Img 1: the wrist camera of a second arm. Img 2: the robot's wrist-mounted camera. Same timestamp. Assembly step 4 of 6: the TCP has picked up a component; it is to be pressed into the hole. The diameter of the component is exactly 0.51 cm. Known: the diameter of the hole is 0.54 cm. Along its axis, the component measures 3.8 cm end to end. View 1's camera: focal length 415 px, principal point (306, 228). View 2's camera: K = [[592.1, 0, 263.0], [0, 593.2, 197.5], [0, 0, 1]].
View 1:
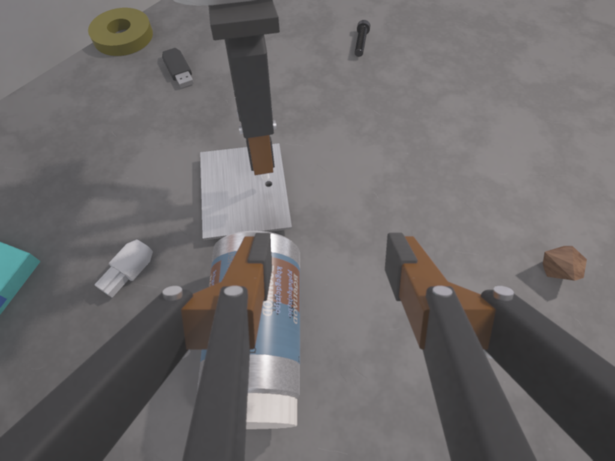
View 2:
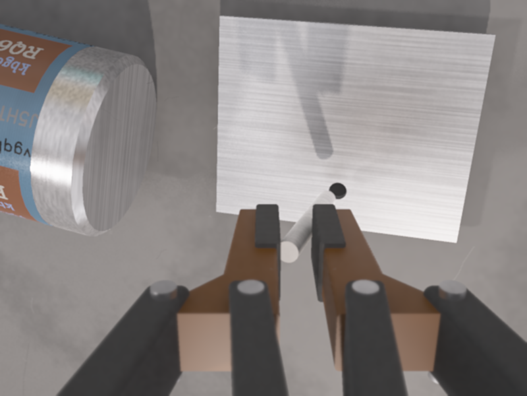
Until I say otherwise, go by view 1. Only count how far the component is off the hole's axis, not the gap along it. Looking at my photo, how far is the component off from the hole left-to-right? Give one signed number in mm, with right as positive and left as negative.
-1.5 mm
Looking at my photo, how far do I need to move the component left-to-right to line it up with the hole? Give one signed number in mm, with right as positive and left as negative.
+1.5 mm
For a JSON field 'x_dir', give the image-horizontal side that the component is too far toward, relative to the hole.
left
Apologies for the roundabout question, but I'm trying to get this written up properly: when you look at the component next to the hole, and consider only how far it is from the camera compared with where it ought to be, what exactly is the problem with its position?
It's too close to the camera
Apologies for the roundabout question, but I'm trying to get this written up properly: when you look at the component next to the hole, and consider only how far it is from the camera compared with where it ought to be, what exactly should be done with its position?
Move it farther from the camera
